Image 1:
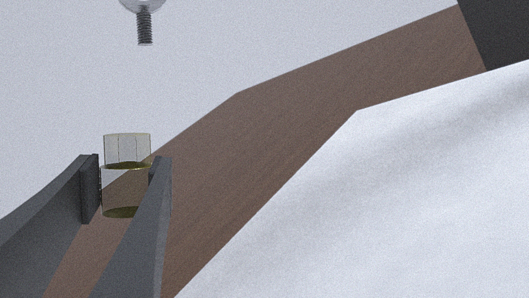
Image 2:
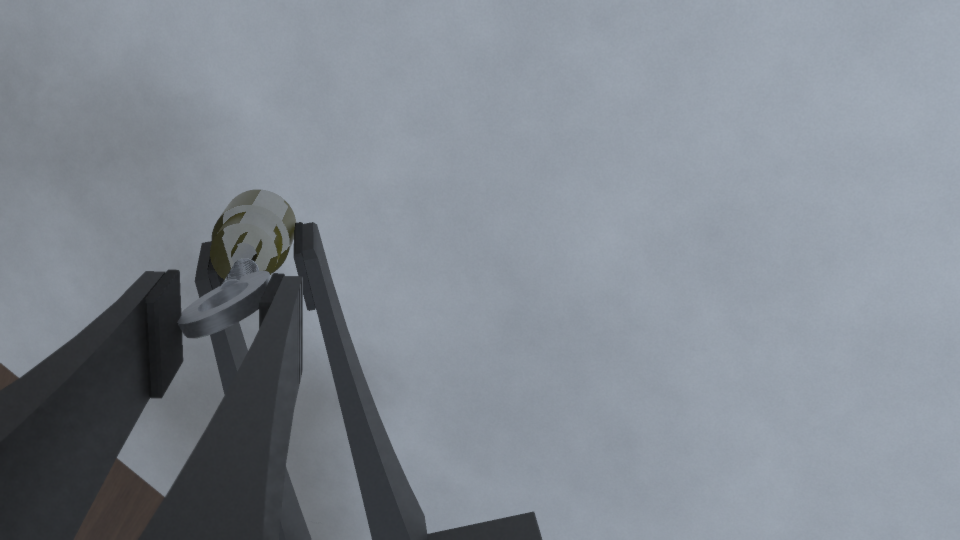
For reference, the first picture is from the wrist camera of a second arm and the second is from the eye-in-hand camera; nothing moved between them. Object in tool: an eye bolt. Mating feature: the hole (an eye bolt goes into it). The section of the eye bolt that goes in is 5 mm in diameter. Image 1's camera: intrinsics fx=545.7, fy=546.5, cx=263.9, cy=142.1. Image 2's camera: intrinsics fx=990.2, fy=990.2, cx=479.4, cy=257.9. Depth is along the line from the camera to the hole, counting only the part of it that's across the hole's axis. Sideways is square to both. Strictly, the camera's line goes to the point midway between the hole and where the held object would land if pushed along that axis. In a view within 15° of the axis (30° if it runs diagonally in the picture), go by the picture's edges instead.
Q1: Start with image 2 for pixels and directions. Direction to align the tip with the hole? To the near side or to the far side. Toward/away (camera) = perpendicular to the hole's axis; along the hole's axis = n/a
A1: Far side

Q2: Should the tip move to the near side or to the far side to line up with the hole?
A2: Far side

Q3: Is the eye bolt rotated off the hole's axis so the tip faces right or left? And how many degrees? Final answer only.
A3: Right, 0.9°

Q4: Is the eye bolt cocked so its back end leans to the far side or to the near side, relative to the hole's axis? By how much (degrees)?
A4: Far side, 0.8°

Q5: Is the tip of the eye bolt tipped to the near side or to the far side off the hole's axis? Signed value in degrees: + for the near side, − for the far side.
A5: 0.8
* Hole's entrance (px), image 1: (126, 134)
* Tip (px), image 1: (145, 45)
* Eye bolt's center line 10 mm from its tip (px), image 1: (143, 12)
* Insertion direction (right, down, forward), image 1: [0.01, 0.99, 0.10]
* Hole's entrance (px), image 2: (243, 255)
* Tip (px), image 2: (246, 270)
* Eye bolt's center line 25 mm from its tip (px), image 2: (218, 320)
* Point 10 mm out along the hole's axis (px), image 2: (236, 269)
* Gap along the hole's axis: 27 mm
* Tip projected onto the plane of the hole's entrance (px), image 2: (265, 229)
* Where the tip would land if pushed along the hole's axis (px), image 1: (148, 132)

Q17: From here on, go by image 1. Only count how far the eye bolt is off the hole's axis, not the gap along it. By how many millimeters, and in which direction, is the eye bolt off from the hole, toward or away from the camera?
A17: 4 mm away from the camera

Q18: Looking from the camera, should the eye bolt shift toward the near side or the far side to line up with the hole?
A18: Near side
